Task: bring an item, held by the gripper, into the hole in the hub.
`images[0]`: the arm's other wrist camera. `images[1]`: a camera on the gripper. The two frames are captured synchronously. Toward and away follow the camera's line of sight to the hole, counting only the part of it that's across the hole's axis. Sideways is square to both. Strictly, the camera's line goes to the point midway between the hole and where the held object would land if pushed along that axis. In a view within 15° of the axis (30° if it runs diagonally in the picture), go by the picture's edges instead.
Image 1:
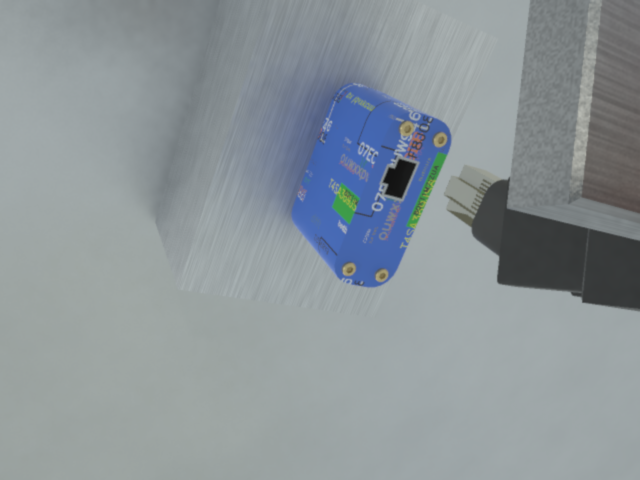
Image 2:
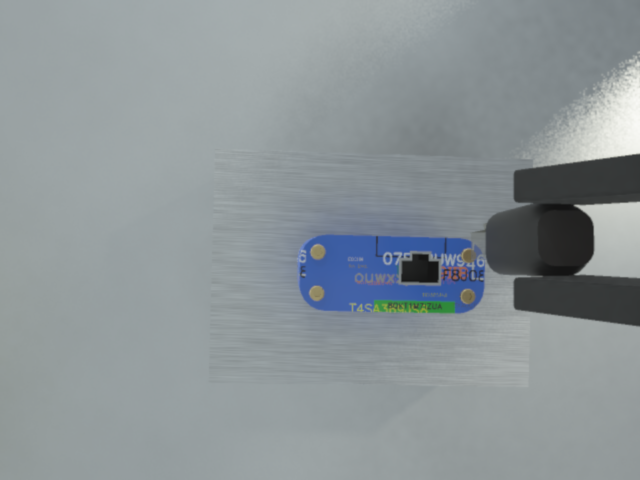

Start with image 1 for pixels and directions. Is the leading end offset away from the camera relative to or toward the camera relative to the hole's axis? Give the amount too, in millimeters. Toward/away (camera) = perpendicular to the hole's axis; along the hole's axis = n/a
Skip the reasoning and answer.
Toward, 10.3 mm
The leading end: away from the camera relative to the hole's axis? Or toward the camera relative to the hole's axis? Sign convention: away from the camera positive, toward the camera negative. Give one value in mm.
-10.3
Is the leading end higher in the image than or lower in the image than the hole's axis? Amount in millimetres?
Higher, 7.2 mm
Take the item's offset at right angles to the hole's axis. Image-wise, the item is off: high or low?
High
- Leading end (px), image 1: [465, 189]
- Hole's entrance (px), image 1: [400, 178]
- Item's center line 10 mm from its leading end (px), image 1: [489, 204]
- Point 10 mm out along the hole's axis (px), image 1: [416, 190]
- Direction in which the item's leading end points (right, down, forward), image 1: [-0.33, -0.41, 0.85]
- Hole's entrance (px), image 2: [420, 271]
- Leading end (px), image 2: [493, 245]
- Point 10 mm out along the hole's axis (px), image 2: [427, 273]
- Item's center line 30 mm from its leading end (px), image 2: [546, 240]
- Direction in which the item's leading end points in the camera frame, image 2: [-0.06, 0.05, 1.00]
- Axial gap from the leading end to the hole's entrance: 39.2 mm
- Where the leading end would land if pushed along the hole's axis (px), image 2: [450, 245]
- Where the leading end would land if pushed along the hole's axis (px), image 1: [390, 143]
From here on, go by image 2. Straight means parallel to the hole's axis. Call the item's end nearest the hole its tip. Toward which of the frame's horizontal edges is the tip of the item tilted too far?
Toward the bottom edge
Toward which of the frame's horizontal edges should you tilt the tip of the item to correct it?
Toward the top edge
